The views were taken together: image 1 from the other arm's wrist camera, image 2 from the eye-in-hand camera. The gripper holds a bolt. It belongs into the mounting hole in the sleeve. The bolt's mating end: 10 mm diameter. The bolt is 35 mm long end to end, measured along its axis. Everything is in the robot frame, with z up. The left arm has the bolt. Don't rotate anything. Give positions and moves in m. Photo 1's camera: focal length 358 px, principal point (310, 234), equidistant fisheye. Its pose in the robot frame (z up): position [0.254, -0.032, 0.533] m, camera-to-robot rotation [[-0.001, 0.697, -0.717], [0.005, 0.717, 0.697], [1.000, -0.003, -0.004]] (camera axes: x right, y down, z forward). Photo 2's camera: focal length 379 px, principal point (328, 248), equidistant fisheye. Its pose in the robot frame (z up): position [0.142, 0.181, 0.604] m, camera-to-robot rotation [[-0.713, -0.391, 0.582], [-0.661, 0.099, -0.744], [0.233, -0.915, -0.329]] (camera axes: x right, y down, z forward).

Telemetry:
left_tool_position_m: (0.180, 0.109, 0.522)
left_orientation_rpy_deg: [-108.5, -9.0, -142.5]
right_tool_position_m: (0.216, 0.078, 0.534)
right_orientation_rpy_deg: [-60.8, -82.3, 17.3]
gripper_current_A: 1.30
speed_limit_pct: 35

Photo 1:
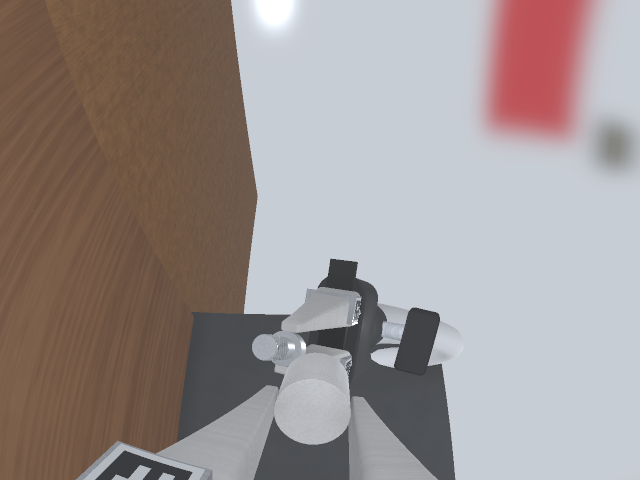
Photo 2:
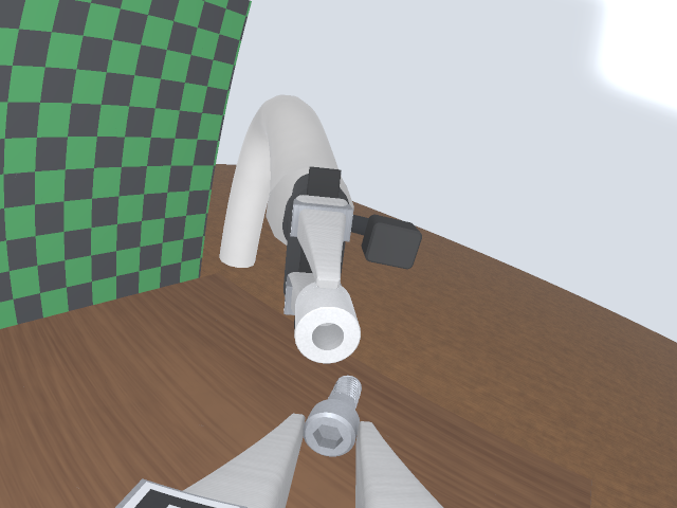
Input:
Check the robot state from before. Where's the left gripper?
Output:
(0.180, 0.109, 0.522)
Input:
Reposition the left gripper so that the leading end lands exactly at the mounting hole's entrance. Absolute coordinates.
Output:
(0.190, 0.116, 0.541)
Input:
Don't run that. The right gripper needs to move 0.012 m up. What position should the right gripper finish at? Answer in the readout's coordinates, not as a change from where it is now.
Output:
(0.216, 0.078, 0.546)
